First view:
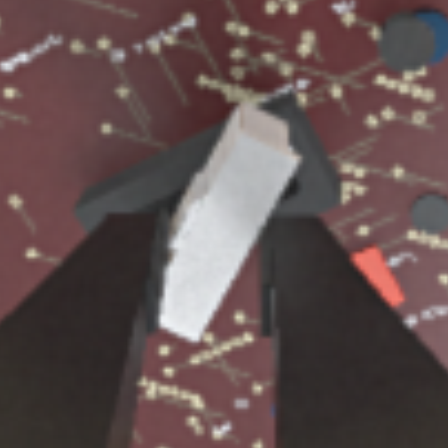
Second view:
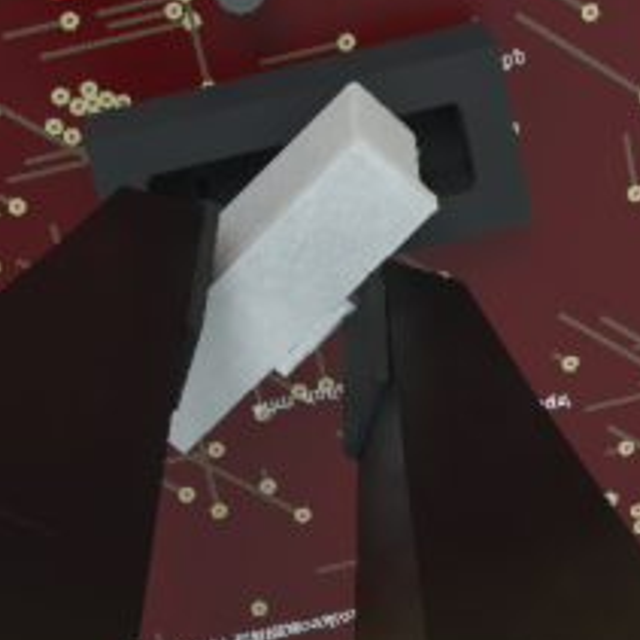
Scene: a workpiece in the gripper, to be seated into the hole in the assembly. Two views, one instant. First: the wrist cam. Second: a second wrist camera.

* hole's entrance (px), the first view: (205, 207)
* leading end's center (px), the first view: (221, 193)
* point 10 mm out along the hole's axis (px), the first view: (195, 241)
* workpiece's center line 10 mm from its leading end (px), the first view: (219, 223)
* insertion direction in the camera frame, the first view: [0.09, -0.41, 0.91]
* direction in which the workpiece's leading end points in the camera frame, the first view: [0.00, -0.37, 0.93]
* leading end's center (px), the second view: (276, 217)
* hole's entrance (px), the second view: (312, 183)
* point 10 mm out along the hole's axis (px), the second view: (324, 230)
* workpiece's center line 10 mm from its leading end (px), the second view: (271, 270)
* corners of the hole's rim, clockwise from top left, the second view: (143, 177), (460, 100), (478, 189), (166, 264)
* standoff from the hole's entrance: 1.6 mm
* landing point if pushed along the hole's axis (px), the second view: (274, 210)
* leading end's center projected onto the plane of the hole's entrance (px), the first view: (222, 188)

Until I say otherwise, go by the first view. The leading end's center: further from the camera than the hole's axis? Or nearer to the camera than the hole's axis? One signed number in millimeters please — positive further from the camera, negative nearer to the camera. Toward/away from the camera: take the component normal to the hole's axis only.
-3.3

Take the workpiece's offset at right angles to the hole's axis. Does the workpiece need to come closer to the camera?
No.

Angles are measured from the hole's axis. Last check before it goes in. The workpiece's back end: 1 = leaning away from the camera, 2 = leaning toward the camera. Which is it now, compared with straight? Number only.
2

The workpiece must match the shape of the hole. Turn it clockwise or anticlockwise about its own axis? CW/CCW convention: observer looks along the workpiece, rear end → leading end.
clockwise

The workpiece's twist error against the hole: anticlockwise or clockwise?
The twist error is anticlockwise.

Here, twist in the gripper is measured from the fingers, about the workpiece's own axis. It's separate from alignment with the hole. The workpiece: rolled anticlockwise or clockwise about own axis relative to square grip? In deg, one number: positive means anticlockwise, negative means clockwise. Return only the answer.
-26.5

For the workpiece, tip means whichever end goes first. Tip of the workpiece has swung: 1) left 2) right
1

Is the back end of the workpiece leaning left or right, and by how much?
Right, 4.3°
